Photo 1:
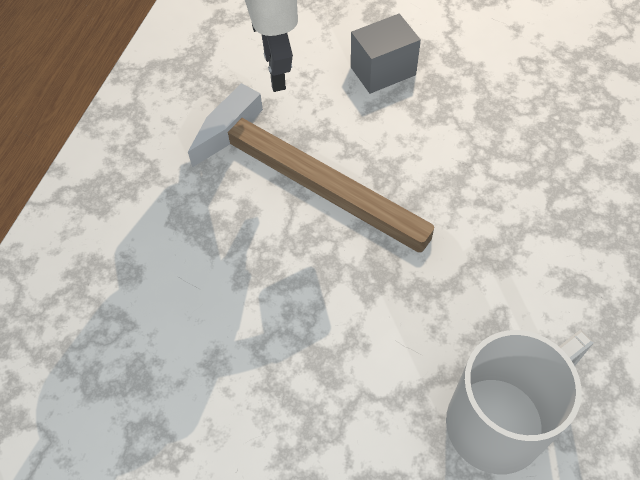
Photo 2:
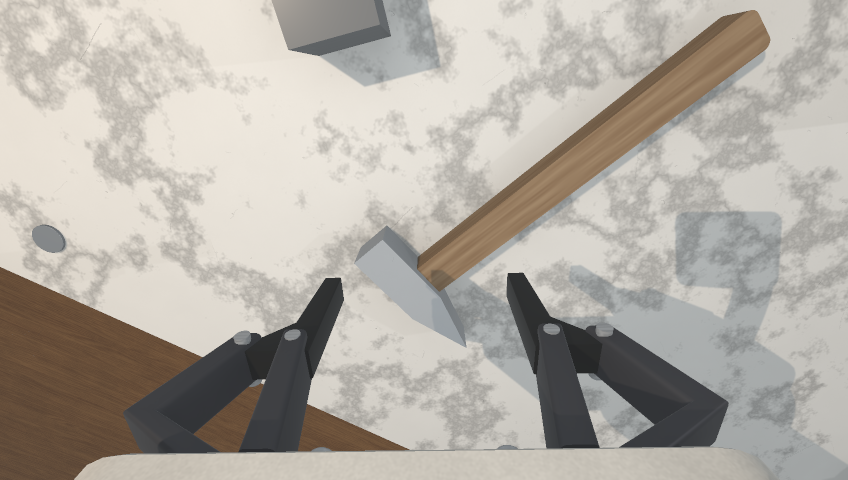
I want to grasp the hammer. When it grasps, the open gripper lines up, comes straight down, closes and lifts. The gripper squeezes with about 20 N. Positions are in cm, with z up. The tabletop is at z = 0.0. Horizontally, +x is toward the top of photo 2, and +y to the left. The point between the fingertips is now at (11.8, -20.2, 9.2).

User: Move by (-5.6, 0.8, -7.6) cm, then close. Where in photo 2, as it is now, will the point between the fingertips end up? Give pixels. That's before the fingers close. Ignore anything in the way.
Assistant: (414, 302)

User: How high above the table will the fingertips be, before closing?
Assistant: 1.6 cm

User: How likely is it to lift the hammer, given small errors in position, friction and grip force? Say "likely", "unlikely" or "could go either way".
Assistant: likely

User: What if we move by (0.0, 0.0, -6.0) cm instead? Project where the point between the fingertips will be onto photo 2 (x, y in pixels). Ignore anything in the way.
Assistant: (426, 231)

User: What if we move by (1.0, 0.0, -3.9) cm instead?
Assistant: (425, 227)

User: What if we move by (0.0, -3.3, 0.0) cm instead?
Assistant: (507, 287)

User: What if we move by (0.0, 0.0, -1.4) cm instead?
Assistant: (424, 270)
